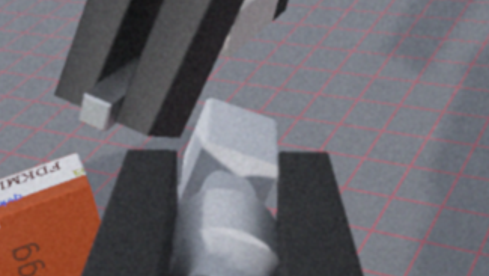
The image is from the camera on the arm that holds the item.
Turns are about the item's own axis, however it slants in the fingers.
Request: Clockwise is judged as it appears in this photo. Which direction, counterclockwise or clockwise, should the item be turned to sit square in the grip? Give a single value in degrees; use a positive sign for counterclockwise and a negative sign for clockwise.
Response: +20
